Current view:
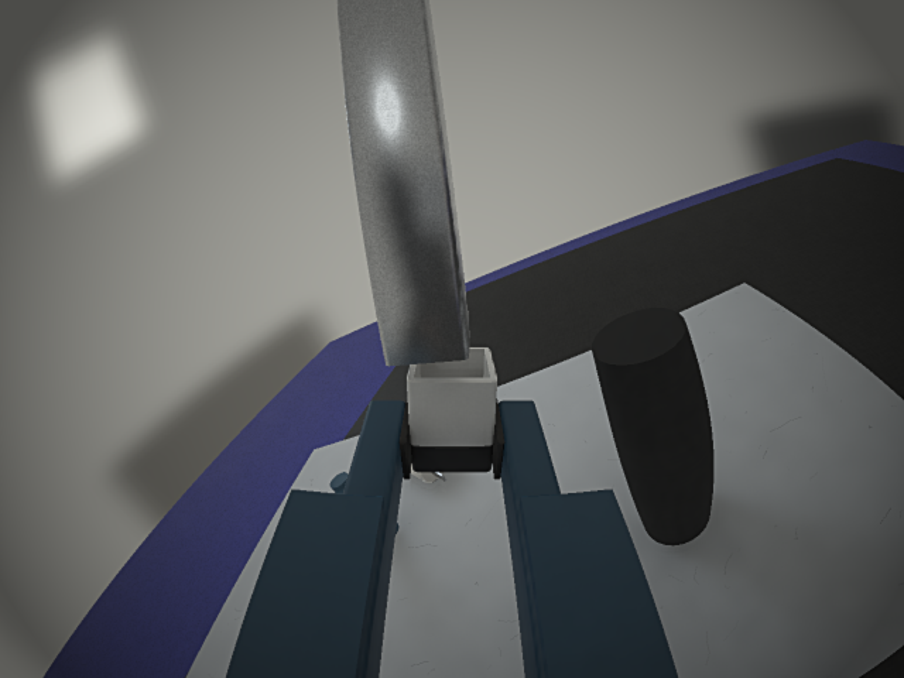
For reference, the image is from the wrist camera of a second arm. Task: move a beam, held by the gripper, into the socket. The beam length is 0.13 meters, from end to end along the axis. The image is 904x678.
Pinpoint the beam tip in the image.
[430, 347]
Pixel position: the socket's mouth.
[451, 362]
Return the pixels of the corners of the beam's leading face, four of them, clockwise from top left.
[400, 337], [470, 330], [468, 359], [384, 366]
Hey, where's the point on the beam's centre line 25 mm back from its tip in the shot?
[416, 250]
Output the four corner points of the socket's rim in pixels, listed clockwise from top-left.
[419, 348], [484, 348], [490, 377], [413, 377]
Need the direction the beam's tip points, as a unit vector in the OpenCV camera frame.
[0.12, 0.93, 0.34]
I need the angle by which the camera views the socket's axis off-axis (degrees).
66 degrees
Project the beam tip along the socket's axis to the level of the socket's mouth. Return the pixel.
[431, 377]
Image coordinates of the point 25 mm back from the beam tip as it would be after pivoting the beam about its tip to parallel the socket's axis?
[429, 249]
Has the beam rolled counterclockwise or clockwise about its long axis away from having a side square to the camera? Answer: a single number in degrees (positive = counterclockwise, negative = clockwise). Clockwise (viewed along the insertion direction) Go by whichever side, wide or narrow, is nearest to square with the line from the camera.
-10
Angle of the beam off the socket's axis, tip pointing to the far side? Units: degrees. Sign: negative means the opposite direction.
0
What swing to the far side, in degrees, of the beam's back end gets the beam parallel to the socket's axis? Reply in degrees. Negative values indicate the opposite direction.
0
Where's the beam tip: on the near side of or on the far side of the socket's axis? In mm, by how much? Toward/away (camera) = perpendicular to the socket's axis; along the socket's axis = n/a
near side, 9.5 mm
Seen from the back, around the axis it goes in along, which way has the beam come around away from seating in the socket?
Clockwise
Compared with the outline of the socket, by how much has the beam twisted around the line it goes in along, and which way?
Clockwise, 4°.
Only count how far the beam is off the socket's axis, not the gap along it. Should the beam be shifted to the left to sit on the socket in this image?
No
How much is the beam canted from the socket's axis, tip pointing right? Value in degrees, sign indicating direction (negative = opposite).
7
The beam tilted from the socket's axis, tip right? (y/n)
yes
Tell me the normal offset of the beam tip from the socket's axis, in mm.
11.1 mm
